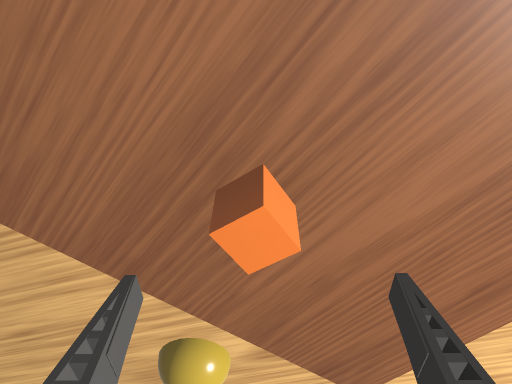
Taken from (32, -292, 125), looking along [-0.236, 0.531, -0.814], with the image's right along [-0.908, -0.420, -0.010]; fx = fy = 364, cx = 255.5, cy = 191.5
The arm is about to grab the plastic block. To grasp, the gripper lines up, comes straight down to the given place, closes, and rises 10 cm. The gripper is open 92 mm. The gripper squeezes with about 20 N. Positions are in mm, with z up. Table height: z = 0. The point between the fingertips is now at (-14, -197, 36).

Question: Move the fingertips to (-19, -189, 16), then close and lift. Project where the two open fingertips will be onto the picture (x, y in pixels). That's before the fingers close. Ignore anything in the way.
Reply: (159, 263) and (375, 262)

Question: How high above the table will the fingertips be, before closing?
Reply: 16 mm

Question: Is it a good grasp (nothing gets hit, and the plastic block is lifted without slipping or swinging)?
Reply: No

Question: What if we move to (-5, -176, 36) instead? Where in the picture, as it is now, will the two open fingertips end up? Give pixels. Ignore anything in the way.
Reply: (103, 311) and (339, 310)

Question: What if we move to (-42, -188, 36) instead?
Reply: (203, 319) and (436, 318)
